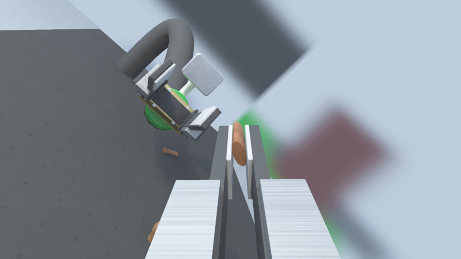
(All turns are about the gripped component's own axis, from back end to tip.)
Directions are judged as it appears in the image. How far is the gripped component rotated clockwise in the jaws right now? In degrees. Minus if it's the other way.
-18
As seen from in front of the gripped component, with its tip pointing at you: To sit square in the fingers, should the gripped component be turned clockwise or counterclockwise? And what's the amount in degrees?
counterclockwise, 18 degrees
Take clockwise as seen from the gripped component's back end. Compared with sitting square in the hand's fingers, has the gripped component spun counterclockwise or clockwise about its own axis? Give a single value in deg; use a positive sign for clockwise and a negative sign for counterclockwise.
-18
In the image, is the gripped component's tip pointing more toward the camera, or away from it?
away
